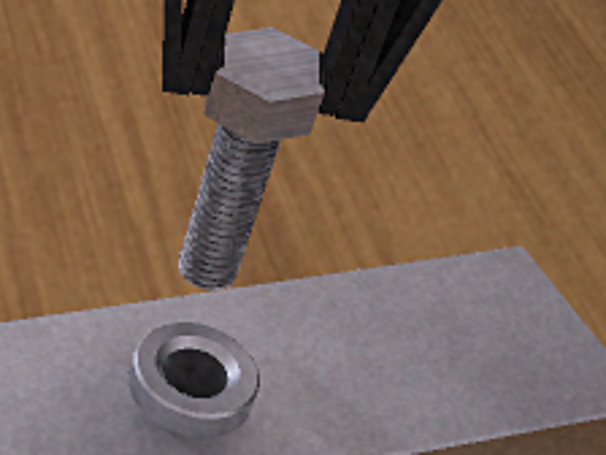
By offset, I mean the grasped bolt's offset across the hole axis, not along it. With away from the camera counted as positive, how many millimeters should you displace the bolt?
-12.7 mm
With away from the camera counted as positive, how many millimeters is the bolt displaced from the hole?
12.7 mm
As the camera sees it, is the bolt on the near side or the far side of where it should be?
the far side
